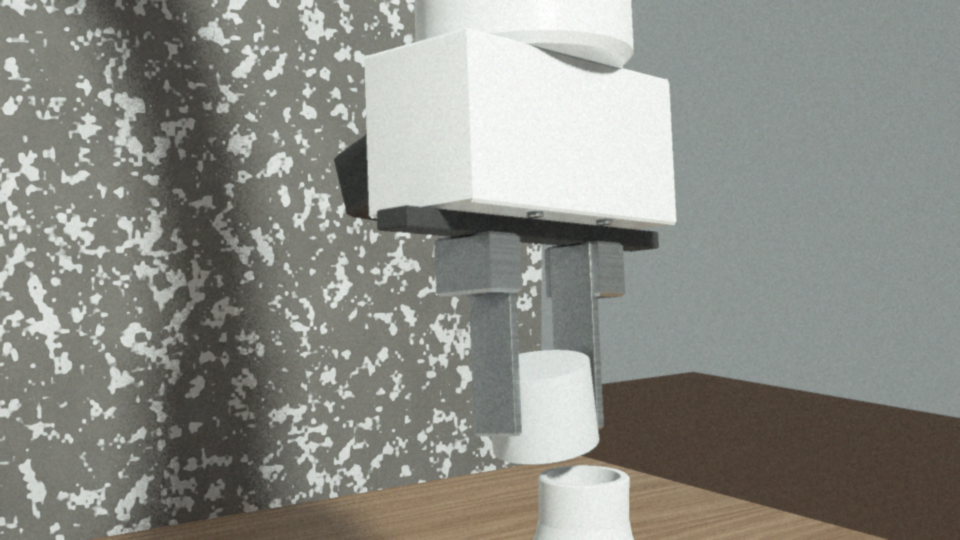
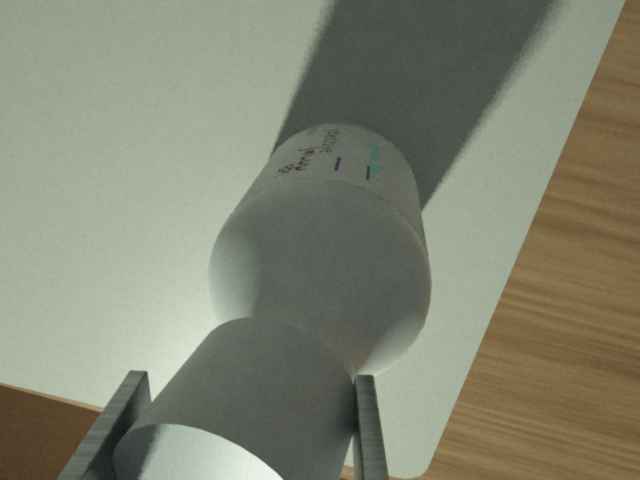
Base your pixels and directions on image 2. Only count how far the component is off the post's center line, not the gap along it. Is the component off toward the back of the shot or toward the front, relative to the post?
Toward the front

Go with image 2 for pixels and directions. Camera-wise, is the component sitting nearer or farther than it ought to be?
nearer

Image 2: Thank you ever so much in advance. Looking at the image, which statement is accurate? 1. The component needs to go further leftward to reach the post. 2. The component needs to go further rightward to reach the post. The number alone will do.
2

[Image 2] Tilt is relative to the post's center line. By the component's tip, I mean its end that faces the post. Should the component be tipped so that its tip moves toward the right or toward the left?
Its tip should move toward the left.

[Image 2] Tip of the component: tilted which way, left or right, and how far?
10° to the right
